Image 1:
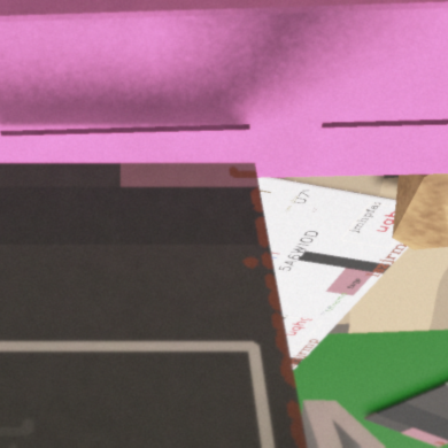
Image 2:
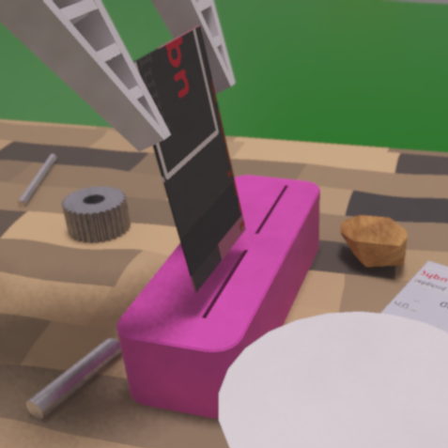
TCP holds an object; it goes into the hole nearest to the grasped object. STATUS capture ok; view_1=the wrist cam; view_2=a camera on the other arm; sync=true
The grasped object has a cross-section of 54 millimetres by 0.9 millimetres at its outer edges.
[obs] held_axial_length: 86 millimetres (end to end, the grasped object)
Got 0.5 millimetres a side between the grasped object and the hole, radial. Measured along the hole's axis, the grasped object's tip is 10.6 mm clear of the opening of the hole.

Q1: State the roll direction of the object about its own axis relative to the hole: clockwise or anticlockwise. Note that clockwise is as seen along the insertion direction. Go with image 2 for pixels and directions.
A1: clockwise

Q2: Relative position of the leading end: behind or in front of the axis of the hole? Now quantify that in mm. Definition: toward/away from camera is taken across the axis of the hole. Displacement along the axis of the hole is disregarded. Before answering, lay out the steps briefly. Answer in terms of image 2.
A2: Image 2: leading end at (222, 259), hole at (226, 281)
Image 1: leading end at (126, 163), hole at (124, 130)
Let g be the gap along the axis, d the offset away from image 2's camera, and s the offset to the right in image 2
s ≈ -1.1 mm
In image 2 it looks 9.5 mm out along the axis: 0.84 g + 0.54 d = 9.5
In image 1 it looks 0.5 mm across the axis (right is positive): 0.9 d + 0.43 s = 0.5
Solving: g = 10.6 mm, d = 1.1 mm
Answer: behind, 1.1 mm

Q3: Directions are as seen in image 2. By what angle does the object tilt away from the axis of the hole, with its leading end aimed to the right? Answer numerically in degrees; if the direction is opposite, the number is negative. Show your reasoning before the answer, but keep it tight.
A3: Leading end at (222, 259)
50 mm back along its center line: (193, 143)
If it were straight, that would be at (212, 144)
The difference has a component of 19.9 px to the left
At about 2.67 px/mm, that's 19.9 / 2.67 = 7.5 mm
Its back end leans asin(7.5 / 50) = 9° that way, so its leading end points to the right
Answer: 9

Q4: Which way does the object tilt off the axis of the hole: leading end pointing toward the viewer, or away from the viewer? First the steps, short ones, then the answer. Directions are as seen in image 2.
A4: Leading end at (222, 259)
50 mm back along its center line: (193, 143)
If it were straight, that would be at (212, 144)
The difference has a component of 3.9 px away from the viewer
At about 1.01 px/mm, that's 3.9 / 1.01 = 3.9 mm
Its back end leans asin(3.9 / 50) = 4° that way, so its leading end points toward the viewer
Answer: toward
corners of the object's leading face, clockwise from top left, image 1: (4, 161), (248, 161), (248, 165), (4, 165)
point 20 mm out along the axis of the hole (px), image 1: (123, 203)
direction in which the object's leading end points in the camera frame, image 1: [0.00, -0.63, 0.78]
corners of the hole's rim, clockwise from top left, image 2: (244, 250), (248, 250), (206, 317), (201, 317)
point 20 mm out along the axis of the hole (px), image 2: (223, 240)
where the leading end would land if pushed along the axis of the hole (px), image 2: (223, 280)
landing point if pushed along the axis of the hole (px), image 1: (126, 126)

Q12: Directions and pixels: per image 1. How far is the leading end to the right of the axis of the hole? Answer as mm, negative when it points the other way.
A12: 0.5
